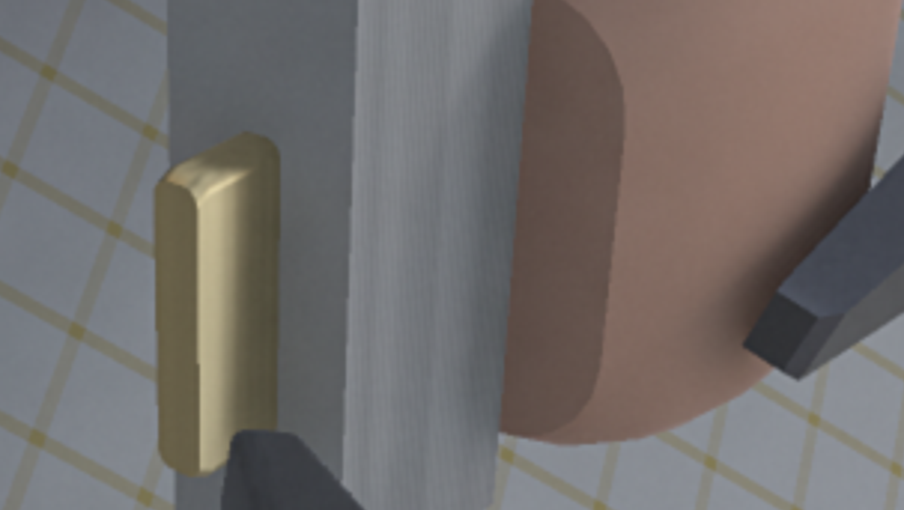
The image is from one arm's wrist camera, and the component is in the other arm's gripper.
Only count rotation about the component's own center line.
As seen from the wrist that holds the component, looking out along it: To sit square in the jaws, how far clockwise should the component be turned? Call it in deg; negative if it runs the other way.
-21.8
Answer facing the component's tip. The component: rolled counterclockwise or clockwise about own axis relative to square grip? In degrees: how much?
21.8° counterclockwise
